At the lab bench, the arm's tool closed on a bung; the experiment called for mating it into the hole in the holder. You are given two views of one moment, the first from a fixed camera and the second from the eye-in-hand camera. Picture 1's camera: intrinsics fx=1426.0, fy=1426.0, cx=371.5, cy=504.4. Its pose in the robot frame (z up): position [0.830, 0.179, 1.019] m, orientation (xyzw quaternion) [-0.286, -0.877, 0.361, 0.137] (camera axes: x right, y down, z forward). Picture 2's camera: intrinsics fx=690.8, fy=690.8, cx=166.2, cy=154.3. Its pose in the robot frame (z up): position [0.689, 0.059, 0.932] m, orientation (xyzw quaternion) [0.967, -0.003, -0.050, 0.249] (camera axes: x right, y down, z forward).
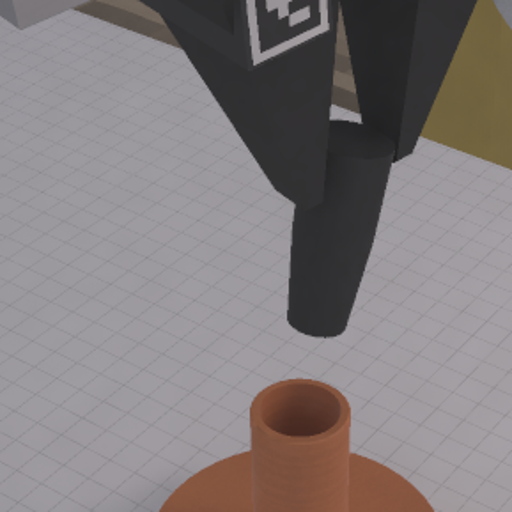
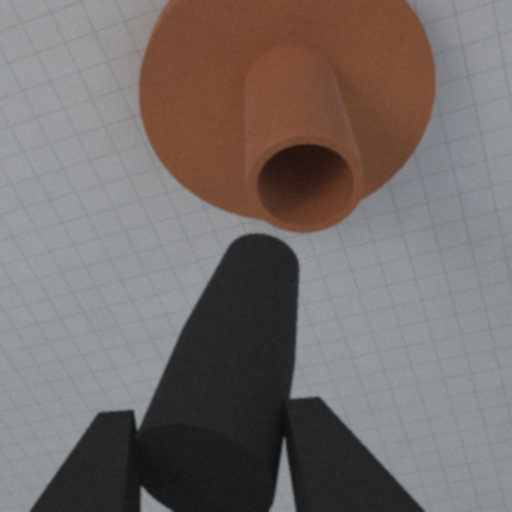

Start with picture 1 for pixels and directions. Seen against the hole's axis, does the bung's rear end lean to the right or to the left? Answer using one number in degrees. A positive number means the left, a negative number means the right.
-9

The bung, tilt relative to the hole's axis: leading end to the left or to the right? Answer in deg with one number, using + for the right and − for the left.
-9

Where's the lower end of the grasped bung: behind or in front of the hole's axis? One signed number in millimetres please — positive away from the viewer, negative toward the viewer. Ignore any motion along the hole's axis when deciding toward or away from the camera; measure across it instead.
+8.8

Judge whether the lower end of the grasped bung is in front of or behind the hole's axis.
Behind

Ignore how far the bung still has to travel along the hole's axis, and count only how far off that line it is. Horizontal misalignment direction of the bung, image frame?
right

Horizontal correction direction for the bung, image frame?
left

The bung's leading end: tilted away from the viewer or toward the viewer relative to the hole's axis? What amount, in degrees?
7° toward

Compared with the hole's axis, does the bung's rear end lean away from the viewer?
Yes
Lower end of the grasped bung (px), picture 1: (316, 322)
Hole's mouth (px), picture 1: (300, 409)
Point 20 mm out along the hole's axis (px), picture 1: (300, 332)
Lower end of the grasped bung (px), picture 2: (261, 264)
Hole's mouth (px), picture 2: (304, 185)
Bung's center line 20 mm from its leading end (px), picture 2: (236, 352)
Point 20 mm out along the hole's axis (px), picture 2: (315, 254)
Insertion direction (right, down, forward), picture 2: [0.10, -0.48, 0.87]
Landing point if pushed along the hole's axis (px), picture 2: (259, 209)
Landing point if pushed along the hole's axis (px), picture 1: (316, 382)
